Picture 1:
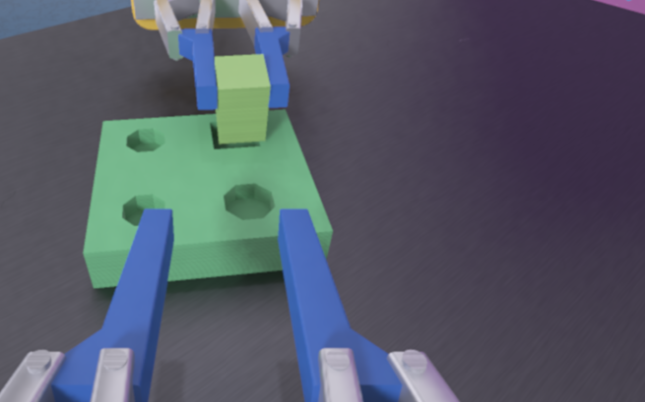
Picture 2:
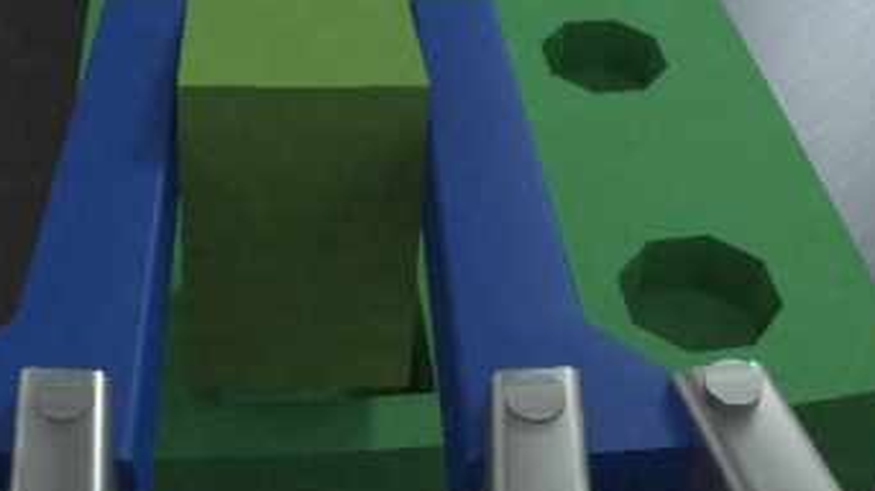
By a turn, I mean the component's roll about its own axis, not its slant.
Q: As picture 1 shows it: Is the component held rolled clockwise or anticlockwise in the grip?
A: anticlockwise
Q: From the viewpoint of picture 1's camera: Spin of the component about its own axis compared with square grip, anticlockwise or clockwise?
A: anticlockwise
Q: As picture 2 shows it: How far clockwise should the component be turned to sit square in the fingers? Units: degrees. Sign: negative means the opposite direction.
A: 2
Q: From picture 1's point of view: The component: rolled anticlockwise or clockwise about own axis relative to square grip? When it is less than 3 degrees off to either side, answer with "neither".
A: neither
